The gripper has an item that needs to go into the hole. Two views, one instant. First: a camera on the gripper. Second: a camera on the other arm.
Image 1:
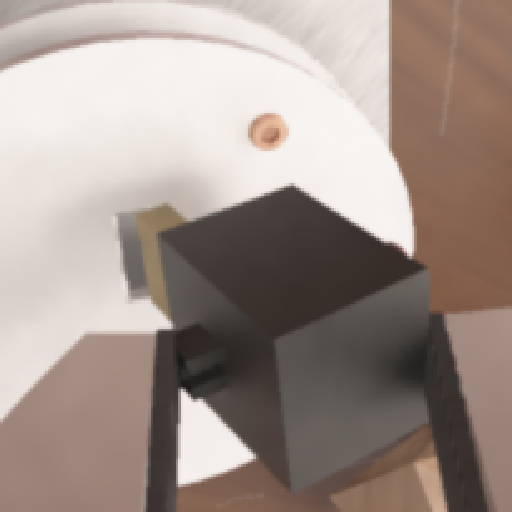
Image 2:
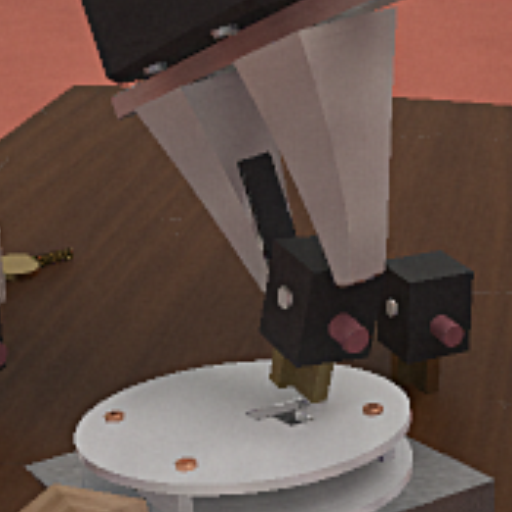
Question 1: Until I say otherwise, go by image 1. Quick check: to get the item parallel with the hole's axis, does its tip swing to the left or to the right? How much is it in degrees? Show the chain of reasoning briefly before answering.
Tip at (187, 240)
30 mm back along its center line: (348, 375)
If it were straight, that would be at (263, 436)
The difference has a component of 100.6 px to the right
At about 11.77 px/mm, that's 100.6 / 11.77 = 8.5 mm
Its rear end leans asin(8.5 / 30) = 16° that way, so its tip points to the left
Answer: 16 deg right
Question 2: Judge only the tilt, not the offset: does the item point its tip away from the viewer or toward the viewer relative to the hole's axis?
away
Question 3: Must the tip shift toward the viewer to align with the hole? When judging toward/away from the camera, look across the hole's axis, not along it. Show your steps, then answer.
Image 1: tip at (187, 240), hole at (177, 249)
Image 2: tip at (305, 389), hole at (286, 413)
Let g be the gap along the axis, d the offset away from image 1's camera, and s the offset to the right in image 1
s ≈ 1.4 mm
In image 1 it looks -0.7 mm out along the axis: 0.62 g + 0.79 d - 0.01 s = -0.7
In image 2 it looks 4.7 mm out along the axis: 0.94 g - 0.22 d - 0.27 s = 4.7
Solving: g = 4.4 mm, d = -4.3 mm
Answer: no
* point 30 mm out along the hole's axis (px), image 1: (246, 435)
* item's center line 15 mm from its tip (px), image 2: (317, 326)
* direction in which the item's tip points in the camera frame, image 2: [-0.13, 0.81, 0.57]
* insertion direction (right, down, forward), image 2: [0.10, 0.90, 0.42]
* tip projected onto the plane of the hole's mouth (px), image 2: (306, 409)
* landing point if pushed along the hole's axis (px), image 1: (178, 218)
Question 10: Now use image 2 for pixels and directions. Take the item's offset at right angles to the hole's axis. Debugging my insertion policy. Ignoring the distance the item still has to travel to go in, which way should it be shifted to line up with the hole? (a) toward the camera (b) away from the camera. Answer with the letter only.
a
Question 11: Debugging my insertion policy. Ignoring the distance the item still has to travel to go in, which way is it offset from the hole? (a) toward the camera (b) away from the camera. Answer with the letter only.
b
